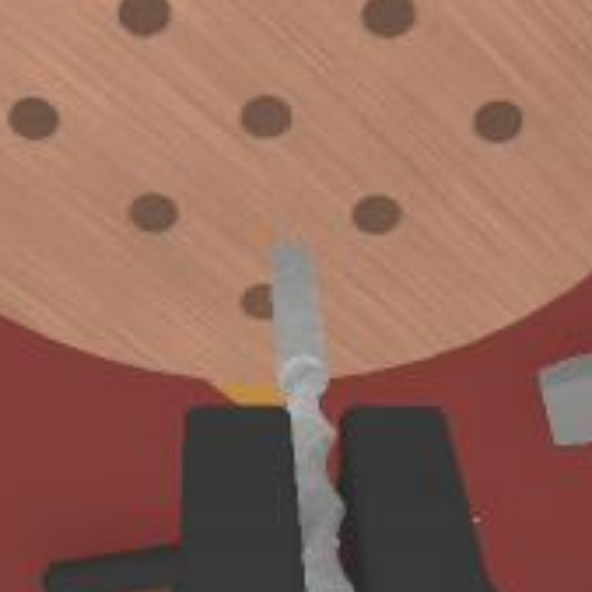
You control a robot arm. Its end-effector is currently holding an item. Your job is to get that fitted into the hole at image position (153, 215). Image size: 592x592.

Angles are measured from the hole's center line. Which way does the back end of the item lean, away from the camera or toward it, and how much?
Toward the camera, 12.3 degrees.

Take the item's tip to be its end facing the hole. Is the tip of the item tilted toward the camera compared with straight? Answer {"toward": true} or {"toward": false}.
{"toward": false}

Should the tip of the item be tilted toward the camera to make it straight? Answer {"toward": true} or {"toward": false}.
{"toward": true}

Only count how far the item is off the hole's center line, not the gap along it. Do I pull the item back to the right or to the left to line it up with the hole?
left

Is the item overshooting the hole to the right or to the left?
right

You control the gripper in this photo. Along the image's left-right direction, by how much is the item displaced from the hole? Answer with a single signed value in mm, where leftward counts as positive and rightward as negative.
-17.7 mm
